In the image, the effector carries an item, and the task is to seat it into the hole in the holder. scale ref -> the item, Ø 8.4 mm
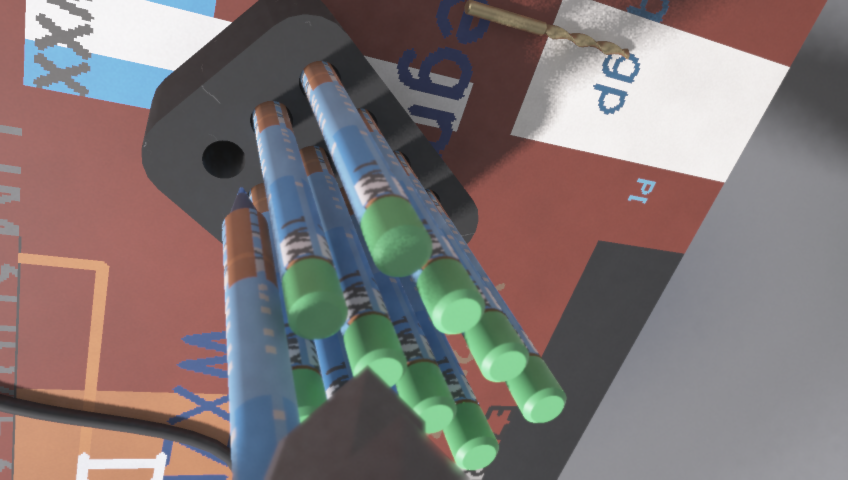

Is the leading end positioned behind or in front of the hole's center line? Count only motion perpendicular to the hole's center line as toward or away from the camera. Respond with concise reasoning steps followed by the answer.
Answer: Leading end at [241, 189], hole at [224, 159]
Gap along the axis ≈ 23.2 mm
Pushed straight in, it lands at [237, 147]
Its miss has a component of 12.3 px toward the viewer
Scale that way ≈ 3.84 px/mm
Offset = 12.3 / 3.84 = 3.2 mm
Final answer: In front
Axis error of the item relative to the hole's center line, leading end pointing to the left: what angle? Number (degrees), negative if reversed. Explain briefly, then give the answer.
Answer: Leading end at [241, 189]
50 mm back along its center line: [256, 338]
If it were straight, that would be at [256, 338]
The difference has a component of 0.0 px to the left
At about 7.04 px/mm, that's 0.0 / 7.04 = 0.0 mm
Its rear end leans asin(0.0 / 50) = 0° that way
Final answer: 0
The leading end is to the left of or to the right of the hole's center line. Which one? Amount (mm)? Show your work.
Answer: Leading end at [241, 189], hole at [224, 159]
Gap along the axis ≈ 23.2 mm
Pushed straight in, it lands at [237, 147]
Its miss has a component of 14.1 px to the right
Scale that way ≈ 4.3 px/mm
Offset = 14.1 / 4.3 = 3.3 mm
Final answer: Right, 3.3 mm
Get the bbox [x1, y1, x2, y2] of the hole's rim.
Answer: [202, 140, 245, 178]
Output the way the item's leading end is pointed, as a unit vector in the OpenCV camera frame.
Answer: [-0.28, -0.51, 0.82]
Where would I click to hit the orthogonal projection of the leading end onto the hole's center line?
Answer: [226, 203]
